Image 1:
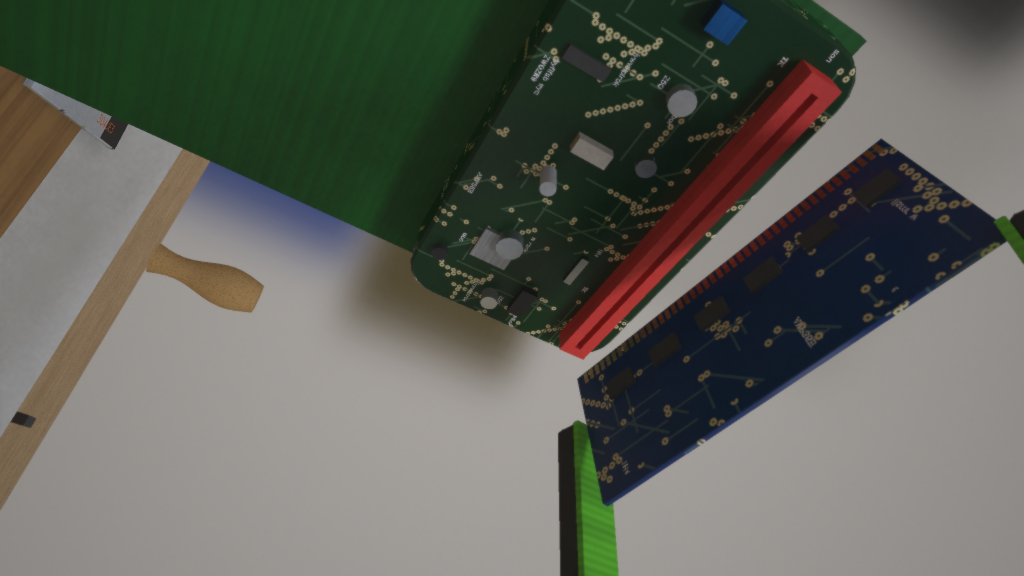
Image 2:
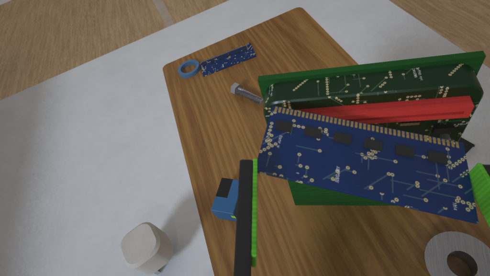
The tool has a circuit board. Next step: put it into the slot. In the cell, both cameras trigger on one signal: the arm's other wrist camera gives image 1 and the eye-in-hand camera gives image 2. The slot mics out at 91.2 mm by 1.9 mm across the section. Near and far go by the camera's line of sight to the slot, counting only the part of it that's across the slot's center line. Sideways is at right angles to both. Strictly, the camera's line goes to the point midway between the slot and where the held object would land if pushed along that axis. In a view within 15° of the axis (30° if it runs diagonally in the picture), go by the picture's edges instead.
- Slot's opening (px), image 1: (675, 243)
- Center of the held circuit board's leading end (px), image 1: (713, 273)
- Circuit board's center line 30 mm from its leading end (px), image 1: (760, 355)
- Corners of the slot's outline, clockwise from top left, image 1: (804, 100), (811, 105), (583, 345), (578, 343)
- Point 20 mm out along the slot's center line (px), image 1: (687, 296)
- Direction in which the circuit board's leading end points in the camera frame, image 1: [-0.07, -0.57, 0.82]
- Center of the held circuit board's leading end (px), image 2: (363, 123)
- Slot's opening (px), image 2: (364, 119)
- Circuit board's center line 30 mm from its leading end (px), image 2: (360, 176)
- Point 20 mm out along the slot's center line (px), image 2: (369, 151)
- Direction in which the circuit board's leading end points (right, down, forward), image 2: [0.26, -0.78, 0.57]
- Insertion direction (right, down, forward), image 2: [0.10, -0.81, 0.57]
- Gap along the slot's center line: 9.0 mm
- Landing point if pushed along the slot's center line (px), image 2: (361, 109)
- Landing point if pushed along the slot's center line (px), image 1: (706, 250)
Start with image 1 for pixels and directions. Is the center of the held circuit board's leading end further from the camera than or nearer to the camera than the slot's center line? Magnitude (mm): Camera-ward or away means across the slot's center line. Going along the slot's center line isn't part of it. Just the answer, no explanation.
Further, 4.7 mm
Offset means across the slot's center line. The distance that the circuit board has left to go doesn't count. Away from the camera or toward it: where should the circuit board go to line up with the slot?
Toward it
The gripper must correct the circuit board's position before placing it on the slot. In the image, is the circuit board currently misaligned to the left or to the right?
To the right
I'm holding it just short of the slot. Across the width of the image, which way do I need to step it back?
To the left.
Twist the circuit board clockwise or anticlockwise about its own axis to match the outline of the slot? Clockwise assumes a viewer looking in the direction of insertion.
Anticlockwise
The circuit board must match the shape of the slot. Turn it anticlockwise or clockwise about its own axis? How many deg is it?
Anticlockwise, 14 degrees
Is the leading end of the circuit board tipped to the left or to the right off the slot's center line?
Left
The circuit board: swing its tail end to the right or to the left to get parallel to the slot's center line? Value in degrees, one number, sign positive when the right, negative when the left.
-9
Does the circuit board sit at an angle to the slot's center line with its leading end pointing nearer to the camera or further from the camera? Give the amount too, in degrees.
Further, 3 degrees
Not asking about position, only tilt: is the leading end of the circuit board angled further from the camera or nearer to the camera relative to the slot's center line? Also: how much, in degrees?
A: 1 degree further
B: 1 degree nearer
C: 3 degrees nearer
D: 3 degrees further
D
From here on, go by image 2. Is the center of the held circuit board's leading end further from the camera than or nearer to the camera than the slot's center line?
Nearer
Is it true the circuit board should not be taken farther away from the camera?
No
